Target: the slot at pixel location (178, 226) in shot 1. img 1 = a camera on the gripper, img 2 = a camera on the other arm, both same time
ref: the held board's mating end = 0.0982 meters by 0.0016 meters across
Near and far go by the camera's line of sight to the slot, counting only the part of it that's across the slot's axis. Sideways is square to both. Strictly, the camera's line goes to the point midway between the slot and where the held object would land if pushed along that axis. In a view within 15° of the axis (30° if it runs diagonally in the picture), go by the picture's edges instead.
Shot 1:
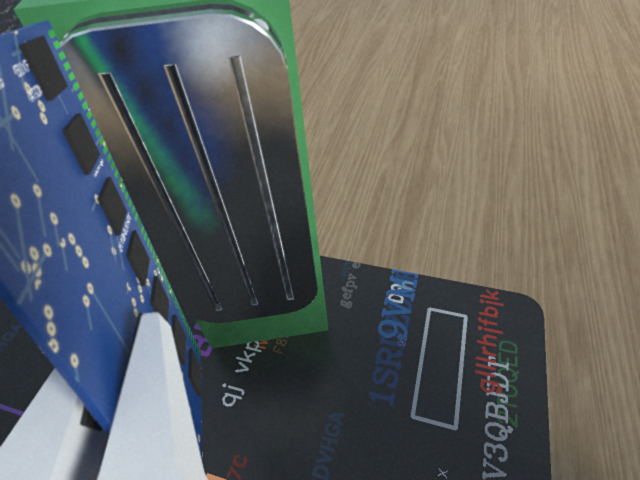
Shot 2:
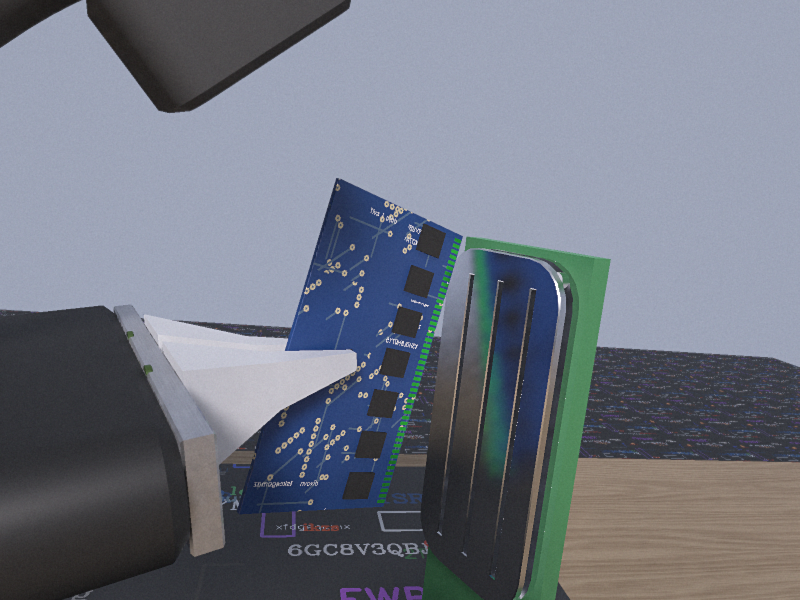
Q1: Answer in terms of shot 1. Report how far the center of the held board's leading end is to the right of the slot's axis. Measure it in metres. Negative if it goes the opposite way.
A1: -0.0095
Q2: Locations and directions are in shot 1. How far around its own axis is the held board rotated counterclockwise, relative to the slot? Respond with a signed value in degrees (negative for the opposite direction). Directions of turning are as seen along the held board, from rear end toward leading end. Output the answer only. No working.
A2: +1.1
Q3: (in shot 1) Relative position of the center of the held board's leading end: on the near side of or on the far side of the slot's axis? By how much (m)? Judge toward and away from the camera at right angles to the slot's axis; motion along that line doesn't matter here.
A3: Near side, 0.0116 m
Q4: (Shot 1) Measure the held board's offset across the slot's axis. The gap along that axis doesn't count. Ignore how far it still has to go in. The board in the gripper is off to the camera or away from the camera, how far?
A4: To the camera, 11.6 mm.
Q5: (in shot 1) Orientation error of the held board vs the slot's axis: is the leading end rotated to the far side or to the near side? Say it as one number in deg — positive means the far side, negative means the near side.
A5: +16.5
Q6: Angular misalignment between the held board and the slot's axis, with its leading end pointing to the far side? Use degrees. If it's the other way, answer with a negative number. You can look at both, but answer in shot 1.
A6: +16.5
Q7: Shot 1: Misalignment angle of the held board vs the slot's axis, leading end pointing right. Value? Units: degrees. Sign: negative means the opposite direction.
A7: -0.9
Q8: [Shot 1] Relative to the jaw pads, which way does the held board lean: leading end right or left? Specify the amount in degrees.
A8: Left, 12.1°
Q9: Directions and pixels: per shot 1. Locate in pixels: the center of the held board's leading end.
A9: (141, 229)
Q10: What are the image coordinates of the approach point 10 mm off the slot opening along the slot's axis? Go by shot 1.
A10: (175, 250)
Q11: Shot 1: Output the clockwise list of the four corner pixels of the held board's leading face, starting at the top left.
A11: (47, 35), (55, 34), (198, 346), (193, 347)
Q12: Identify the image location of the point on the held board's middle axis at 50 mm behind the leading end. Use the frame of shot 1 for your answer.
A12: (109, 380)
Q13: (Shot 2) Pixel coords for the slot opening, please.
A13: (454, 408)
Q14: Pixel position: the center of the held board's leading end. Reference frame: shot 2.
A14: (422, 370)
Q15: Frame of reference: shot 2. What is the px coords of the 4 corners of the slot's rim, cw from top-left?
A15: (469, 280), (472, 281), (441, 528), (438, 526)
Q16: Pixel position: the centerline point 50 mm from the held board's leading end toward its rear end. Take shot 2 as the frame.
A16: (308, 348)
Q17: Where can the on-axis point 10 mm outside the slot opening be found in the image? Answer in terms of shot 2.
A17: (433, 411)
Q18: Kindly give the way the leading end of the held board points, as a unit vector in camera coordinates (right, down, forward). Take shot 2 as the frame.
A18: [0.67, 0.21, 0.71]
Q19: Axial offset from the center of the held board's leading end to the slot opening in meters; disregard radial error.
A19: 0.0143 m
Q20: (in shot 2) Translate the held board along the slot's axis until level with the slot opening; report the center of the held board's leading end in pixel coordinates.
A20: (453, 367)
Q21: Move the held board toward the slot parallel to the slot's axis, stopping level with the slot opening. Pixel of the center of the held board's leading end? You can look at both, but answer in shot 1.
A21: (149, 192)
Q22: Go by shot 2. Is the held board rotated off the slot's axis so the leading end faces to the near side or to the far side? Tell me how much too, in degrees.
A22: Far side, 13.1°
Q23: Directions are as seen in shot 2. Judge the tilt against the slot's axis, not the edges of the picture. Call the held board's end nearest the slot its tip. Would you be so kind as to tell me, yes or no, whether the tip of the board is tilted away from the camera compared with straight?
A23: Yes
